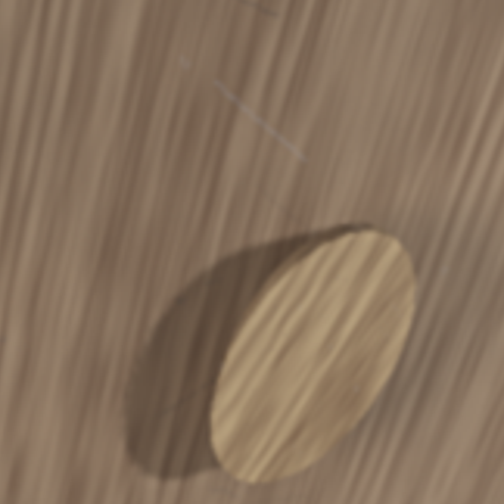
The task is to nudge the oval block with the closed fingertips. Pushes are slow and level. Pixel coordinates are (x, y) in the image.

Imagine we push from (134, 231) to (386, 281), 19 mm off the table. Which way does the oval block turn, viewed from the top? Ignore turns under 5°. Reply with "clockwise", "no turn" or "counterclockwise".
clockwise
